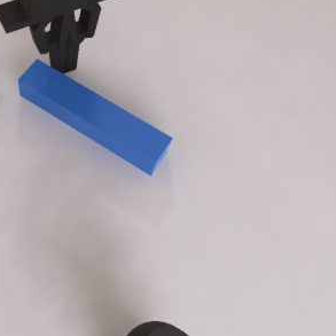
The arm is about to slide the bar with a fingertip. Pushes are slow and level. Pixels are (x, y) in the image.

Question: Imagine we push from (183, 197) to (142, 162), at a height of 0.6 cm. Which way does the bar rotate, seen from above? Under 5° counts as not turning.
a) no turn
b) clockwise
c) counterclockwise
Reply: a
